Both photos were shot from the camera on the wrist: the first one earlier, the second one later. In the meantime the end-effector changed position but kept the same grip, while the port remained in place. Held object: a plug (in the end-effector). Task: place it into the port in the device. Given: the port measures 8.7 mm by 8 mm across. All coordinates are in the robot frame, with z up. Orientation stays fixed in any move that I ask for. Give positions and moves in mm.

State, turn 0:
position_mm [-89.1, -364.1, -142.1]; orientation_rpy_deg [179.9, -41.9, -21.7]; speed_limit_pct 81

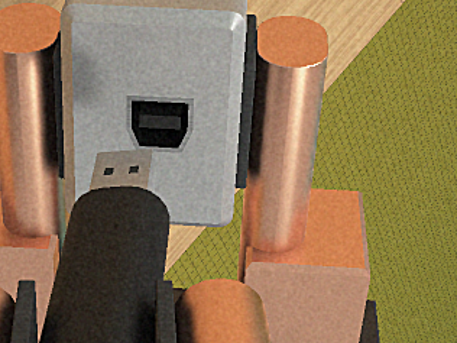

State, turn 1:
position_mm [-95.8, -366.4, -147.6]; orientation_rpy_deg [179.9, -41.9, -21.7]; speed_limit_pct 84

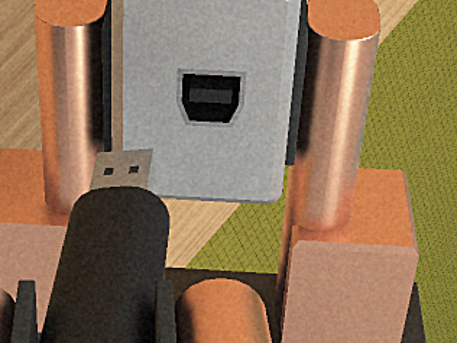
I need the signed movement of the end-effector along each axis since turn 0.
[-6.7, -2.3, -5.5]
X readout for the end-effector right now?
-95.8 mm
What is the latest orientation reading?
[179.9, -41.9, -21.7]
